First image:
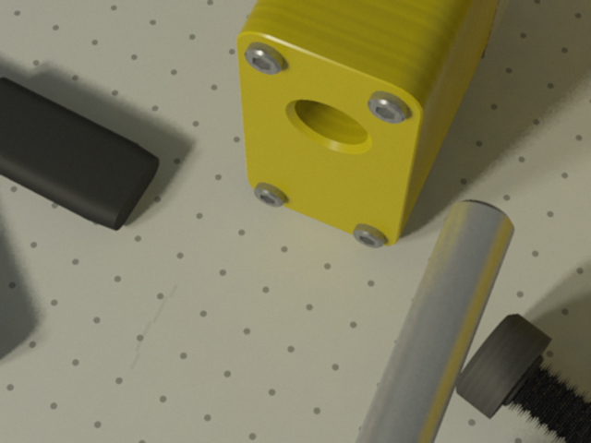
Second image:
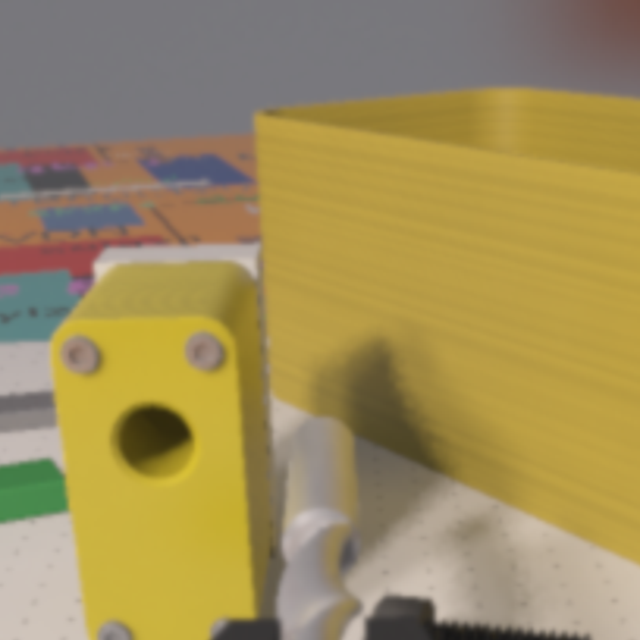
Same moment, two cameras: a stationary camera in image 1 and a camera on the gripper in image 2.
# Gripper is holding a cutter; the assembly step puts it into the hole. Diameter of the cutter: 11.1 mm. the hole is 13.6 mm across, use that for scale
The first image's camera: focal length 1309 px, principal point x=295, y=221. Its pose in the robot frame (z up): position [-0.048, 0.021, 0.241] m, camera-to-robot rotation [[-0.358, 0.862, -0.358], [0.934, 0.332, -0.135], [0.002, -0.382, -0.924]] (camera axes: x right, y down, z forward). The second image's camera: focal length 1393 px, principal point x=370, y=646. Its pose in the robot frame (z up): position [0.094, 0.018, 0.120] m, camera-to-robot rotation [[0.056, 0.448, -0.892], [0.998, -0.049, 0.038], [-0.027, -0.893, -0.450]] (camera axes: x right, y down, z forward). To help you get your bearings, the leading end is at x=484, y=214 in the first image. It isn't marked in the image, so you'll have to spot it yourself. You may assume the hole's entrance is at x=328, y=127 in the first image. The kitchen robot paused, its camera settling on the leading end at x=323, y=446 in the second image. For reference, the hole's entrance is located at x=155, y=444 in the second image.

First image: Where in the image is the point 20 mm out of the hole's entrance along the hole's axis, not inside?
x=279, y=227

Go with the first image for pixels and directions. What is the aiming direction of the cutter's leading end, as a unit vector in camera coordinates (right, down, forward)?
[0.39, -0.84, 0.38]

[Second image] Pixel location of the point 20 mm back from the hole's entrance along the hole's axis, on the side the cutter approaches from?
x=138, y=483

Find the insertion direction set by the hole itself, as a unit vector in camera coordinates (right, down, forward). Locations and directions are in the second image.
[0.00, -0.45, 0.89]

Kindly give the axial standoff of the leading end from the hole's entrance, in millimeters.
4.2

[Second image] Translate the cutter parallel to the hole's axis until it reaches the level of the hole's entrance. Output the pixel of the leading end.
x=323, y=438

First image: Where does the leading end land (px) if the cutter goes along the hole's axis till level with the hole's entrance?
x=493, y=192

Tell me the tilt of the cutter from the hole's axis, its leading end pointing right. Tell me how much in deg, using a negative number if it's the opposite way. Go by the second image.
-1.1

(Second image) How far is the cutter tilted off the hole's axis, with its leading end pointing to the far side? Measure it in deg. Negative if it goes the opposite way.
+1.8

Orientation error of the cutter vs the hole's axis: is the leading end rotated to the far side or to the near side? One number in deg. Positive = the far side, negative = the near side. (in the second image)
+1.8

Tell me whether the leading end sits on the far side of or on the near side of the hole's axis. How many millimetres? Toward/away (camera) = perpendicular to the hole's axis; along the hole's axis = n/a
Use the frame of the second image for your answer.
9.5 mm to the near side

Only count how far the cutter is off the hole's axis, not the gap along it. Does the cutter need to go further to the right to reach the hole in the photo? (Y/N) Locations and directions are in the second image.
N

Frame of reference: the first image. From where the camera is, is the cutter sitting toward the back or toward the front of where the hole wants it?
front
